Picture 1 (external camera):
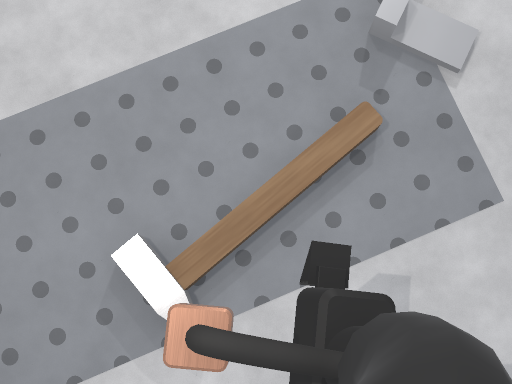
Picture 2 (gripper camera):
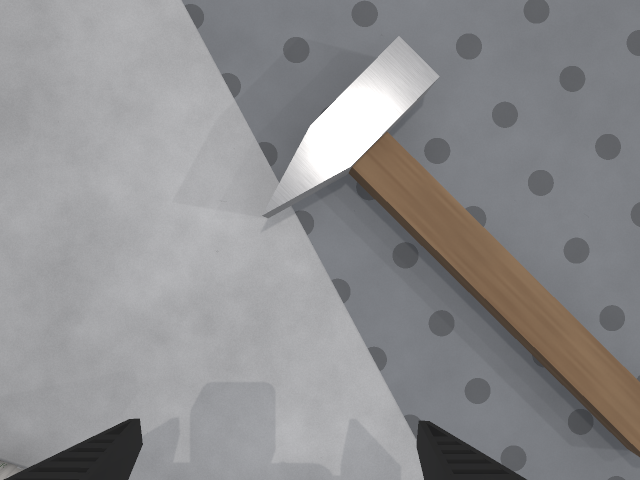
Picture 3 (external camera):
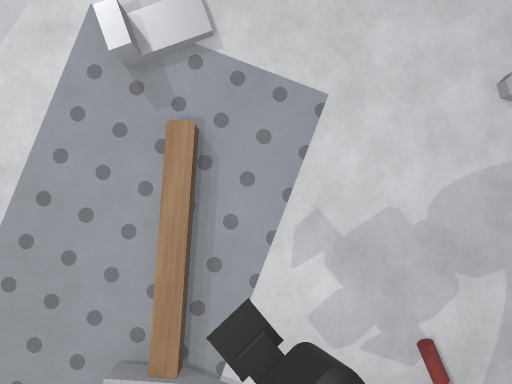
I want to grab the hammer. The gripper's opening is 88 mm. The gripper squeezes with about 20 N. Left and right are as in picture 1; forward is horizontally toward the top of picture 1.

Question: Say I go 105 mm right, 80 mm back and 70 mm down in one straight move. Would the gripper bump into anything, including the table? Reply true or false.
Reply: false
